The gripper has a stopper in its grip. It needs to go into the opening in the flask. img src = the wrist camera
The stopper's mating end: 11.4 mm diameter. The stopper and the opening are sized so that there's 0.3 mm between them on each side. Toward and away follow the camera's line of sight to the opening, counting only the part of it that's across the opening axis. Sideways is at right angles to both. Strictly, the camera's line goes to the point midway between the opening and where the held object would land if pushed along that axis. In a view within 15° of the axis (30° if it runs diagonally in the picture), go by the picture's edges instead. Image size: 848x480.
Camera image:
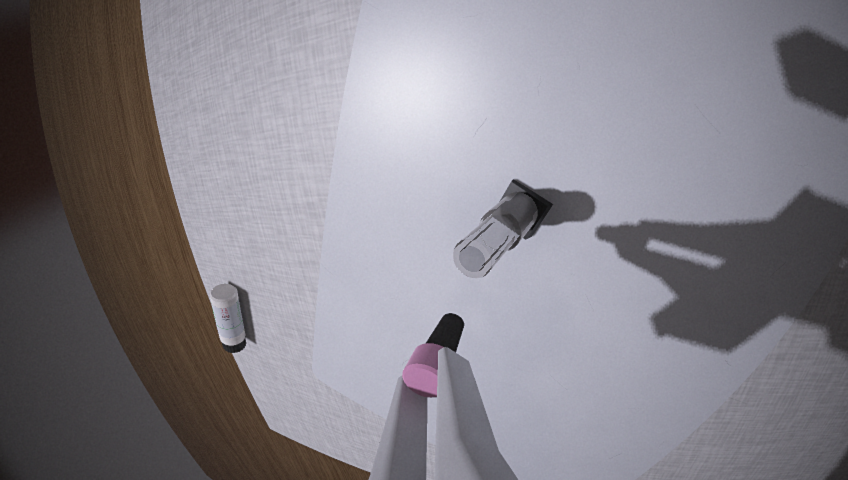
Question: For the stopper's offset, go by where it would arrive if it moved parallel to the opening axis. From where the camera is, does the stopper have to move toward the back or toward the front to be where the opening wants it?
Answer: front
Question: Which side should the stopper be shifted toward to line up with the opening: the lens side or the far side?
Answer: the lens side
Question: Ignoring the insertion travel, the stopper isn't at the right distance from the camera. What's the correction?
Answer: Bring it closer to the camera.
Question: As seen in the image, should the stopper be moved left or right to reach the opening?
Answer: Left
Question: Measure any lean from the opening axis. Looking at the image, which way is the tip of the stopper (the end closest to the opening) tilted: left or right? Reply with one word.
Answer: left
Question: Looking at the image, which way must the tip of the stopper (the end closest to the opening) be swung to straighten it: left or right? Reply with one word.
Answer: right
